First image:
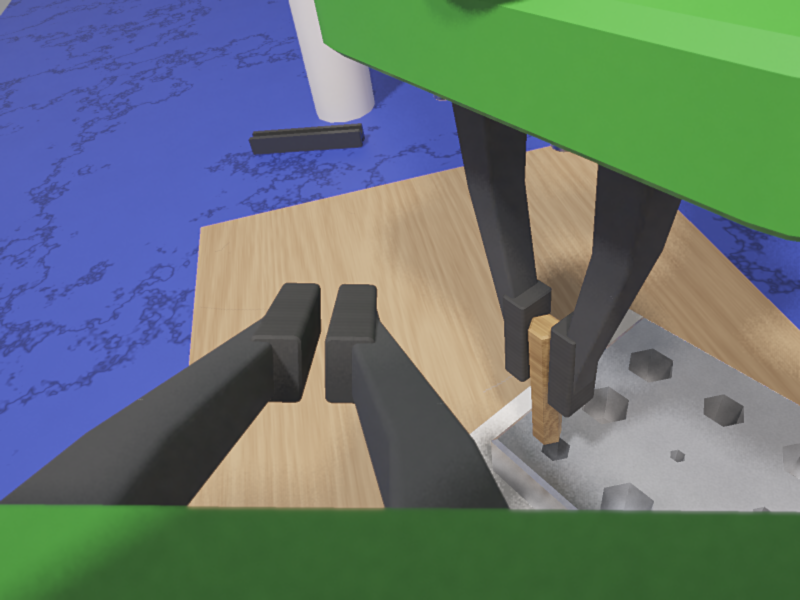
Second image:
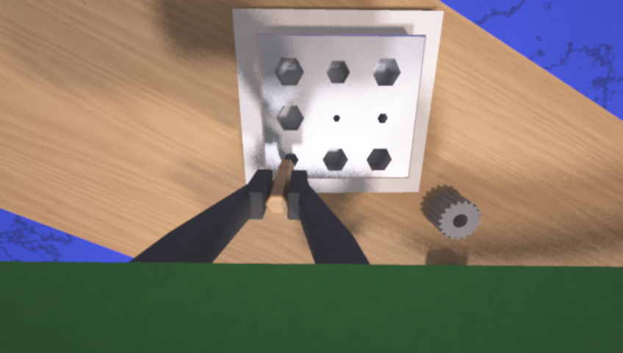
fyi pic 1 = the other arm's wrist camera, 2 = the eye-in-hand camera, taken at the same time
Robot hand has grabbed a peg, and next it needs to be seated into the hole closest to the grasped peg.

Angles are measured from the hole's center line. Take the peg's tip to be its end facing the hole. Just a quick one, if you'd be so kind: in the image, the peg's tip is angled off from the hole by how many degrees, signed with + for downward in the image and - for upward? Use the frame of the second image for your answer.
-3°
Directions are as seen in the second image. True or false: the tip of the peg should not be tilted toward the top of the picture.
True
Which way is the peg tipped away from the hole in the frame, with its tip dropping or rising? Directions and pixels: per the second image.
rising
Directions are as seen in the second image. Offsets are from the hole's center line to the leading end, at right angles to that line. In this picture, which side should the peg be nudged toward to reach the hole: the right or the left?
It should be nudged toward the right.
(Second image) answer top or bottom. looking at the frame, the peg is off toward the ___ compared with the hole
bottom
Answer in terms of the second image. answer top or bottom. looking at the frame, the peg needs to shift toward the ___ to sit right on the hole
top
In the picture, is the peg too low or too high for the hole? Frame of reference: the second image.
It's too low in the picture.
